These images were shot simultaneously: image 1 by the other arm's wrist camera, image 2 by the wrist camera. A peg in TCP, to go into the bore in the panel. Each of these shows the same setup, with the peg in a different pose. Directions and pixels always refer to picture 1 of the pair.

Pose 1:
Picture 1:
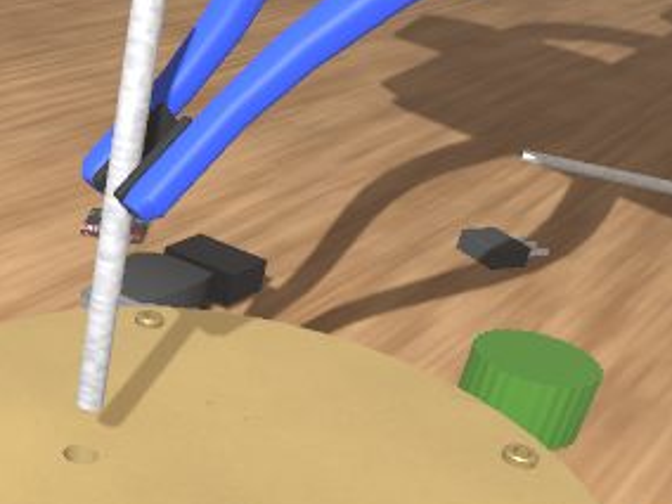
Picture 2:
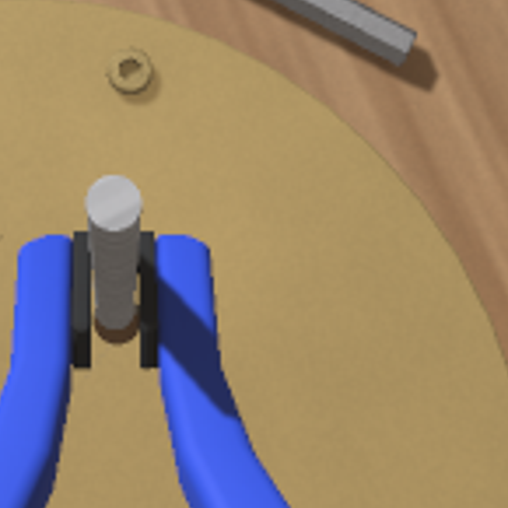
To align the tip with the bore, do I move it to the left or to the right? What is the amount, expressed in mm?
0 mm
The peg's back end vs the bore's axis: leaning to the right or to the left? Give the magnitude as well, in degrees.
0°

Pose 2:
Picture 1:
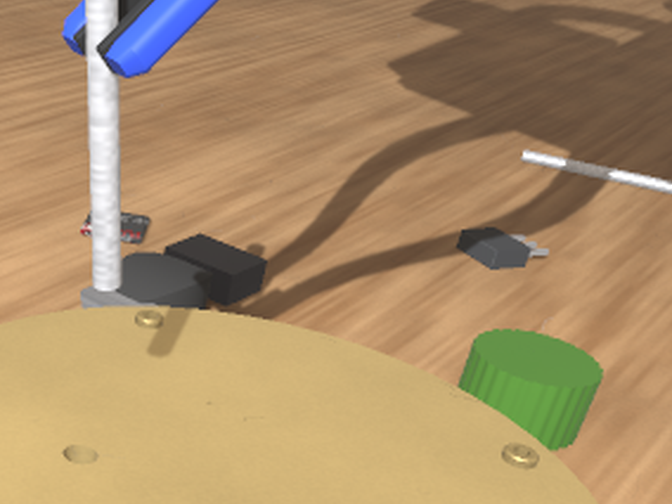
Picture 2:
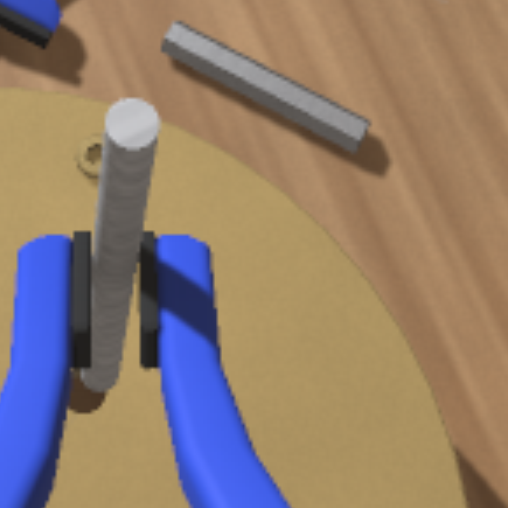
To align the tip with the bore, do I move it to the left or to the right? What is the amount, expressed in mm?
0 mm
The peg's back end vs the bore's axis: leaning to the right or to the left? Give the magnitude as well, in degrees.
Left, 8°

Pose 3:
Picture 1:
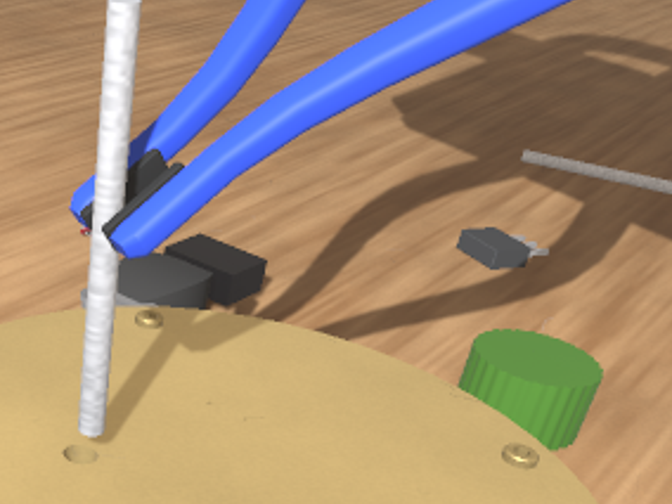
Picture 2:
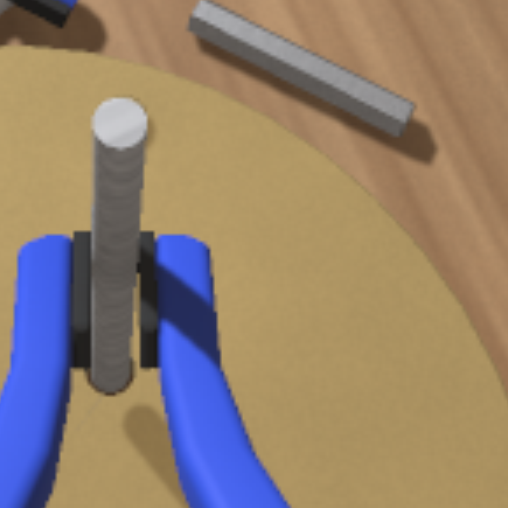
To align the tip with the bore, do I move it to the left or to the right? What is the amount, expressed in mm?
Left, 1 mm
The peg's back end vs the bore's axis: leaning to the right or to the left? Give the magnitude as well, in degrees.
Left, 3°

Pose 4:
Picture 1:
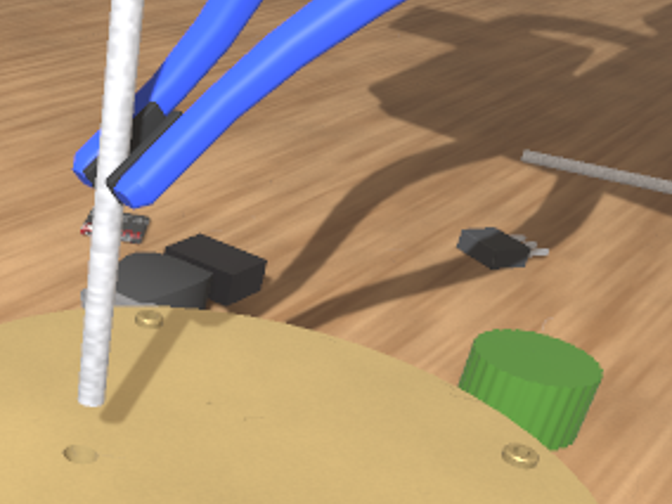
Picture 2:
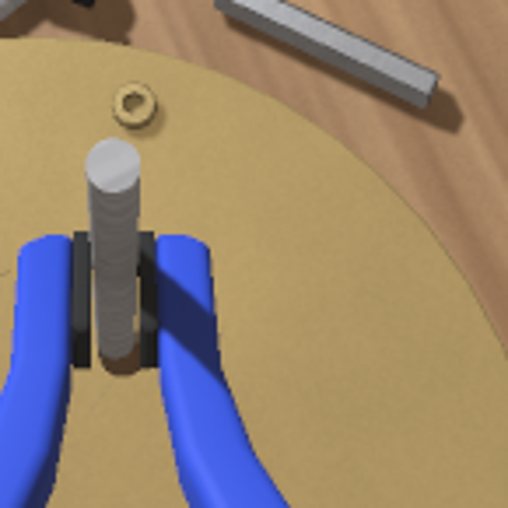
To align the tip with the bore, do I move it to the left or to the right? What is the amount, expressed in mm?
0 mm
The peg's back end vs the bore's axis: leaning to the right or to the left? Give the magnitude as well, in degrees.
Left, 3°
